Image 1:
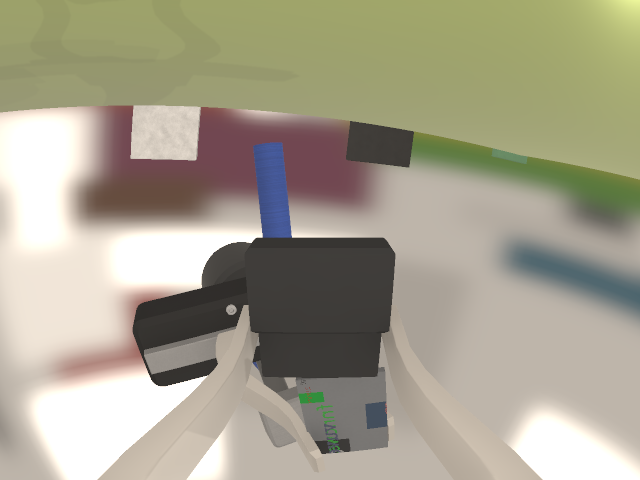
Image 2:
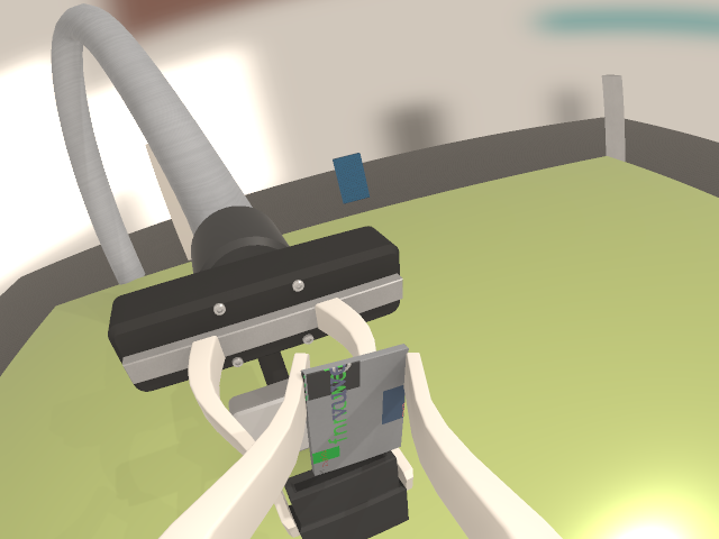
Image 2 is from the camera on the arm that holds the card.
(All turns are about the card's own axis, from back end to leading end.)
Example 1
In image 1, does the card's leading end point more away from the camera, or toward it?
toward

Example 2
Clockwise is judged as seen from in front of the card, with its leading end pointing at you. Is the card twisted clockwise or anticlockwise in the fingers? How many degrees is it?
24.4° clockwise

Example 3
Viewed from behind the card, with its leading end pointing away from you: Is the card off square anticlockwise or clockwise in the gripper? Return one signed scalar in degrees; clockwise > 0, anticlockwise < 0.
-24.4

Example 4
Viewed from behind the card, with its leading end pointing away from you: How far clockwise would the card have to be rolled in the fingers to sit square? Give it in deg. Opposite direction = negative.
24.4

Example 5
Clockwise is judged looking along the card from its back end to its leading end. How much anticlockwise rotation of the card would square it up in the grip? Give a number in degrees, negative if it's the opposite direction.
-24.4
